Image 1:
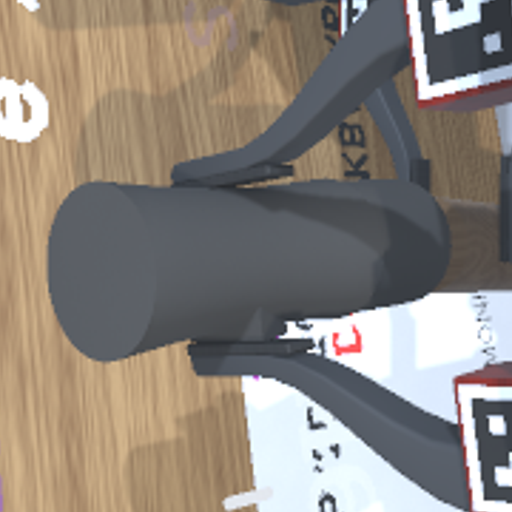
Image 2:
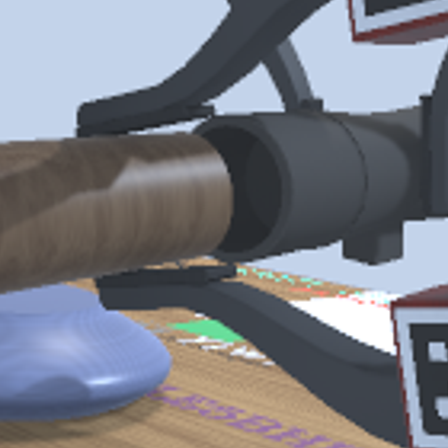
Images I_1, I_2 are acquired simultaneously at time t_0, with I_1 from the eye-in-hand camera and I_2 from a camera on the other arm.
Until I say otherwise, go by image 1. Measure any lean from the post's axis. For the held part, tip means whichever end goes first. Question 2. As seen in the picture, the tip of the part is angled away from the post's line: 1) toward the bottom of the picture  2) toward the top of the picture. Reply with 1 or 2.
2
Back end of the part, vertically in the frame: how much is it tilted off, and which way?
5°, down
